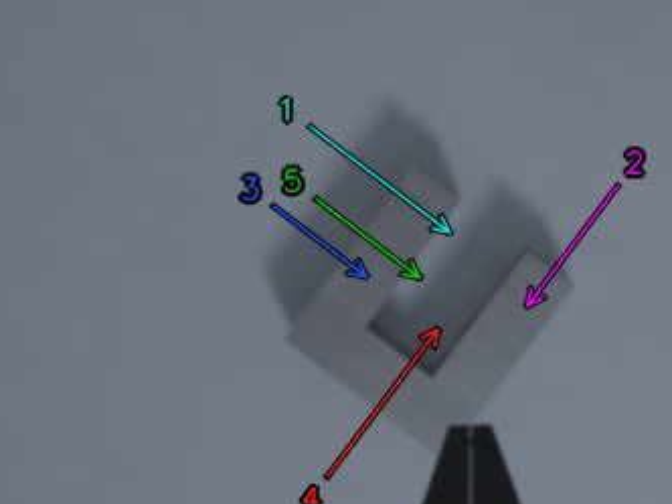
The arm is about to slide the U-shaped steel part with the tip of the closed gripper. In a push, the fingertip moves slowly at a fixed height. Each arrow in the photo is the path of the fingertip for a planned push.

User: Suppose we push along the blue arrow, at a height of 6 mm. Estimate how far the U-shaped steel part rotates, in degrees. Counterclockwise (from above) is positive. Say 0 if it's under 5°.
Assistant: 0
